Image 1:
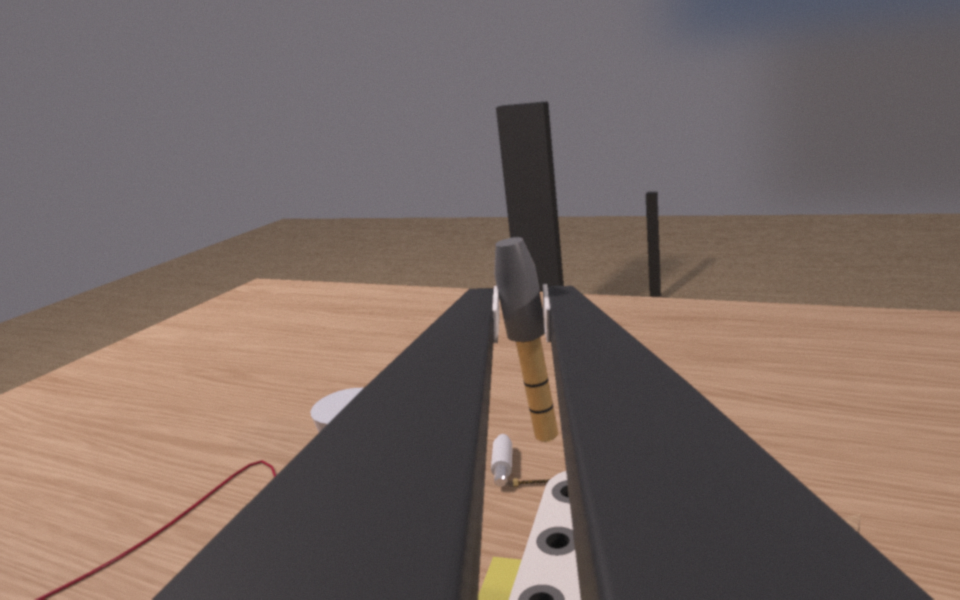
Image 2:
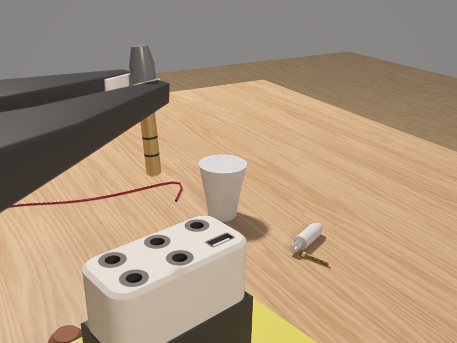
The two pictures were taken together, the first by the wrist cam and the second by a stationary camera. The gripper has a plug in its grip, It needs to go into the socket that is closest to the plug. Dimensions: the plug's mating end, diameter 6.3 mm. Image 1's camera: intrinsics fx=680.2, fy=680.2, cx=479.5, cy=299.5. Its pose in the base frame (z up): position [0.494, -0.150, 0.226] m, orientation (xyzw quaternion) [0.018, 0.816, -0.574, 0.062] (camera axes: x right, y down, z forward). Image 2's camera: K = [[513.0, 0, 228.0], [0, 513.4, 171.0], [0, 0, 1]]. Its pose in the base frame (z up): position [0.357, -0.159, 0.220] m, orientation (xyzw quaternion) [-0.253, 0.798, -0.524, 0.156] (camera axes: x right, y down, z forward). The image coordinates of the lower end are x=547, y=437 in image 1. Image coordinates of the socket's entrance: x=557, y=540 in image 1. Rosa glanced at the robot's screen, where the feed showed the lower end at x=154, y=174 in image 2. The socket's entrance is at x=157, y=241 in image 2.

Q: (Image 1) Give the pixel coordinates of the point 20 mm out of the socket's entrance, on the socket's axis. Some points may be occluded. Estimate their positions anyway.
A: x=551, y=479
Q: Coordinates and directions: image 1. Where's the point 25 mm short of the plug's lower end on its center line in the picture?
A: x=530, y=351
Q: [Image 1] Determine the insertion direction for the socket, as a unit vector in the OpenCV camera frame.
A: [0.12, 0.94, 0.33]
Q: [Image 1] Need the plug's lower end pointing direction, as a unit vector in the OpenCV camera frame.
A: [0.20, 0.92, 0.33]
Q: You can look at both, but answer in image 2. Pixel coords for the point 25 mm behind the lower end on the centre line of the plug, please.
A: x=147, y=117
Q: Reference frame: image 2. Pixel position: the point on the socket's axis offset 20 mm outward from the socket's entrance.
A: x=155, y=201
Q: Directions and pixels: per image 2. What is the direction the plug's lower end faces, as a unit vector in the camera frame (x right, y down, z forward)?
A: [0.05, 0.93, 0.36]
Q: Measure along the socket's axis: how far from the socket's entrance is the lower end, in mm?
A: 33.0 mm
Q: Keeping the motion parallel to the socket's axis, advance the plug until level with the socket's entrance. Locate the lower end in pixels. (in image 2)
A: x=157, y=241
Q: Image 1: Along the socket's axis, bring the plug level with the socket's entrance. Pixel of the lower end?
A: x=557, y=540
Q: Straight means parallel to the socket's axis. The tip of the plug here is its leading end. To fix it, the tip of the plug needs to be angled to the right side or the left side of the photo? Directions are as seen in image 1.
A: It needs to be angled to the left side.
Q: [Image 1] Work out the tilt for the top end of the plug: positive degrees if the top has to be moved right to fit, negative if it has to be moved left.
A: +5°
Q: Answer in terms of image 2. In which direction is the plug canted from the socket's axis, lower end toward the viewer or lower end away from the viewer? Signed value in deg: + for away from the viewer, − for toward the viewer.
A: -3
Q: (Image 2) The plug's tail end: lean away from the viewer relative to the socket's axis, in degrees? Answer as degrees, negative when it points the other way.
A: +3
